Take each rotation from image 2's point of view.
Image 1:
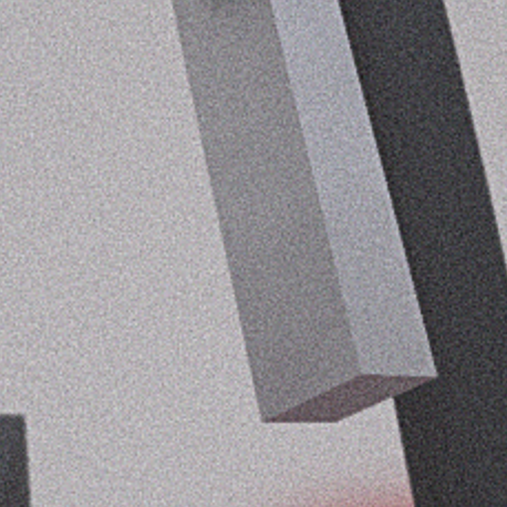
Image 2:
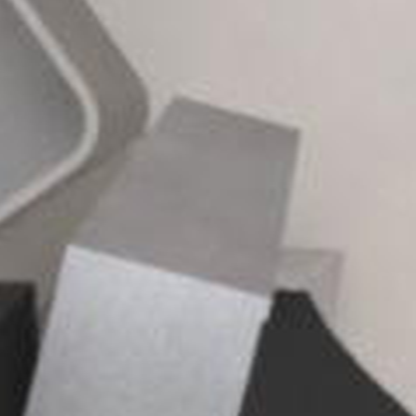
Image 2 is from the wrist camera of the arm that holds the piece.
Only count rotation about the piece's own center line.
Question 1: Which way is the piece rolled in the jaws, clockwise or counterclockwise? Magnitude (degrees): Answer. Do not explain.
14 deg clockwise
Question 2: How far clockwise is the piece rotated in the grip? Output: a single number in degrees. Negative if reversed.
14
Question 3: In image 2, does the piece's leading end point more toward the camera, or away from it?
away
